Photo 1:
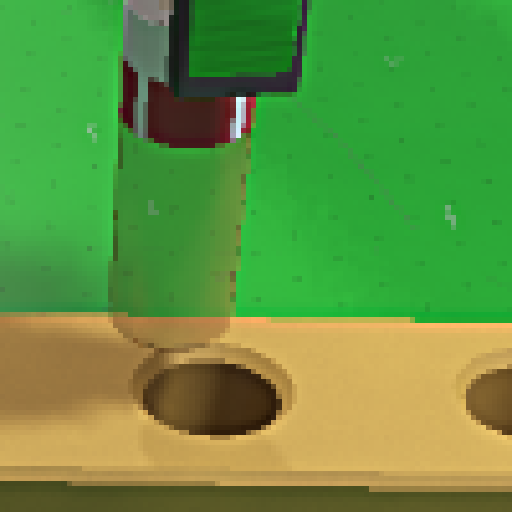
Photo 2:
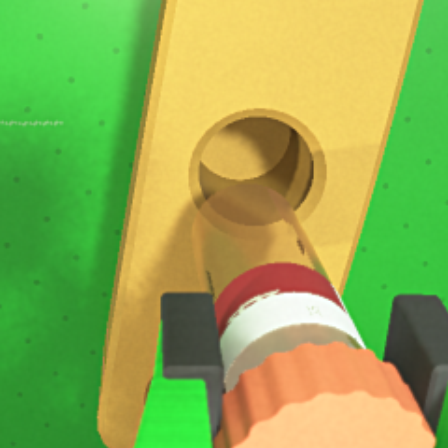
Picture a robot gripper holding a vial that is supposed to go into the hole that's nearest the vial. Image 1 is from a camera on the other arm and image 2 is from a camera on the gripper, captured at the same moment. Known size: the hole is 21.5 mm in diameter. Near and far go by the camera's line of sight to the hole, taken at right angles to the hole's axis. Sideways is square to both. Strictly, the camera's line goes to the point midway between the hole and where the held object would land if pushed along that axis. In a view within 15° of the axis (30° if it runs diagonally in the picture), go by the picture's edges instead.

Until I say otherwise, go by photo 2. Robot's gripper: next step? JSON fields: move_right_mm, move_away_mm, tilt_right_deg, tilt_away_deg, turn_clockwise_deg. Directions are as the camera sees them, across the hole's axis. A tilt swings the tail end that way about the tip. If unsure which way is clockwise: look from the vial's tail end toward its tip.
{"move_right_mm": 5.5, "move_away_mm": -5.2, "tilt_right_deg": -2, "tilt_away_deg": -1, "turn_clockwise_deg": 0}

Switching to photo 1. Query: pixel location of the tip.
(169, 319)

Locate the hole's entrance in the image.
(212, 388)

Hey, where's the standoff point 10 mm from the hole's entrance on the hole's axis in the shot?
(218, 331)

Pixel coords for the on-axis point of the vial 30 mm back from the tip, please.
(184, 131)

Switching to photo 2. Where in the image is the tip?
(244, 232)

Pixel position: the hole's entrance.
(258, 176)

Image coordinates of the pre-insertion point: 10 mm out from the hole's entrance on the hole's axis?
(265, 194)

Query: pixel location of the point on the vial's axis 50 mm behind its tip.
(301, 395)

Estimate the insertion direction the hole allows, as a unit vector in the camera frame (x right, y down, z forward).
[0.00, -0.52, 0.85]

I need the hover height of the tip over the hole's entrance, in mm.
11 mm

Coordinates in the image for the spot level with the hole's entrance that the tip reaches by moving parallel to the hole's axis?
(238, 210)

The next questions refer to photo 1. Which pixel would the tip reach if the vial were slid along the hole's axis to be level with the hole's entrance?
(165, 379)
